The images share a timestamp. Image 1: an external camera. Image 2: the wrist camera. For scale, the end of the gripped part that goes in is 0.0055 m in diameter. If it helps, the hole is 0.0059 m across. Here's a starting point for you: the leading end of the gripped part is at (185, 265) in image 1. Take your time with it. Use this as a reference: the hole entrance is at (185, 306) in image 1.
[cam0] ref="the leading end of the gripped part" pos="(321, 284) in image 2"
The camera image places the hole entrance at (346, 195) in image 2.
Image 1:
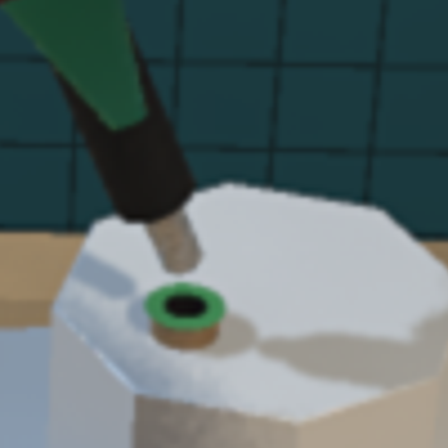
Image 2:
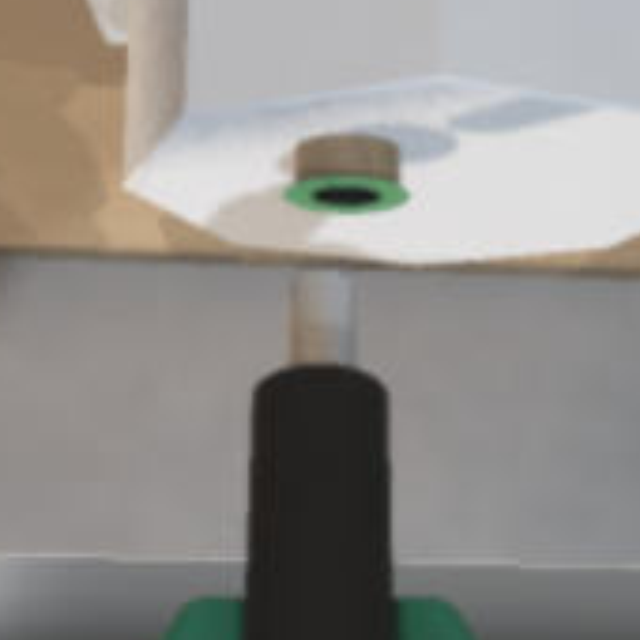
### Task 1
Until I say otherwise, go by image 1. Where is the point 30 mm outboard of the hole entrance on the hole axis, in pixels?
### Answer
(197, 104)

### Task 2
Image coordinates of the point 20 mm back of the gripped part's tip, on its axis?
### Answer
(131, 140)

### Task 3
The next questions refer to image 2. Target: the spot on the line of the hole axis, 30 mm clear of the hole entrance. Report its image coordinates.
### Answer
(341, 560)

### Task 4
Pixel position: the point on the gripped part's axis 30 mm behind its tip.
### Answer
(318, 628)

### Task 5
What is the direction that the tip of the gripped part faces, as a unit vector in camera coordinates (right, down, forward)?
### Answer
[0.00, -0.86, 0.51]

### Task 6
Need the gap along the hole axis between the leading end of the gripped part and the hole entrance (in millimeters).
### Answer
7.6 mm

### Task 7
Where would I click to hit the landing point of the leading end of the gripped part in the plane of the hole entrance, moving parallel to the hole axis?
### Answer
(322, 193)

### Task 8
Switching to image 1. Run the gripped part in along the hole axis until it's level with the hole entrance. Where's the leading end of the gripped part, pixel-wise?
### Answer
(182, 315)

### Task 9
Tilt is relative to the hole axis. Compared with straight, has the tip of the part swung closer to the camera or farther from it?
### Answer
farther

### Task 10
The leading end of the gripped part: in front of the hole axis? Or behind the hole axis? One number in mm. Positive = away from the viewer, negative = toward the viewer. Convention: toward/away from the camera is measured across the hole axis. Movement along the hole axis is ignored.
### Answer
-2.1

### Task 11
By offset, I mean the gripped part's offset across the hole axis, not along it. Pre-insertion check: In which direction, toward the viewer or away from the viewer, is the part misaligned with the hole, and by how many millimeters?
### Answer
Toward the viewer, 2.1 mm

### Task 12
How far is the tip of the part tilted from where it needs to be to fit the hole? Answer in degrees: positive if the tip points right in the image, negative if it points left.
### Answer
+22.1°

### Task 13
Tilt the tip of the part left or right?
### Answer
Left
